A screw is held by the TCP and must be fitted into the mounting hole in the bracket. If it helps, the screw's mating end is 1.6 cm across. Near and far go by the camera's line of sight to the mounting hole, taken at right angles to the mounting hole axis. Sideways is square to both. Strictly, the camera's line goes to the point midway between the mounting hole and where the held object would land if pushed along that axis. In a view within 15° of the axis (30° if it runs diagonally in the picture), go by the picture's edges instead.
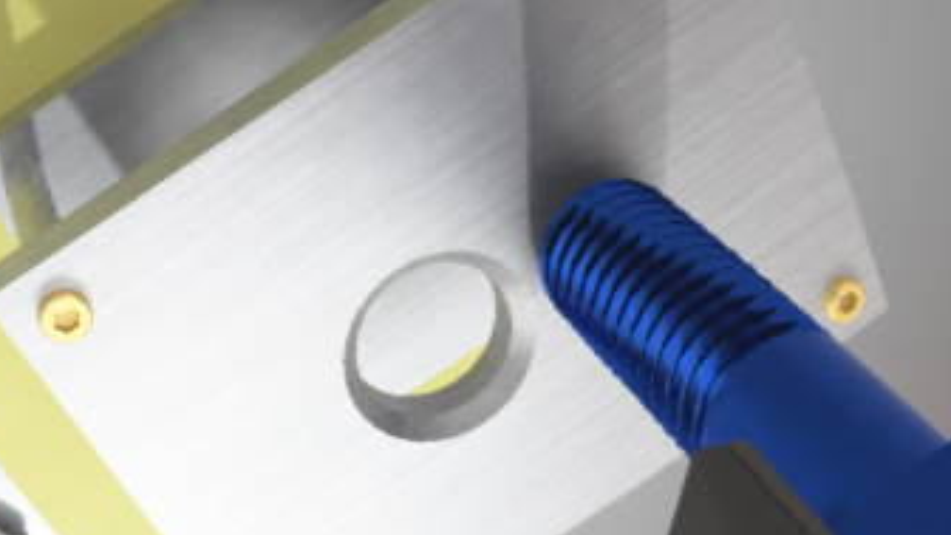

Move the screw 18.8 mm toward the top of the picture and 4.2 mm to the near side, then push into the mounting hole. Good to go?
Not yet. That move goes the wrong way. Move the screw 18.8 mm toward the bottom of the picture and 4.2 mm to the near side. Then guide it straight in.
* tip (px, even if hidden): [606, 249]
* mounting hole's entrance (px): [442, 349]
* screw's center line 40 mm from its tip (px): [819, 457]
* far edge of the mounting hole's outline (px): [491, 397]
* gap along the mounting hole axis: 2.1 mm
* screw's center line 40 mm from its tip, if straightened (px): [822, 449]
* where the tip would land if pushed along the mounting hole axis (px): [597, 241]
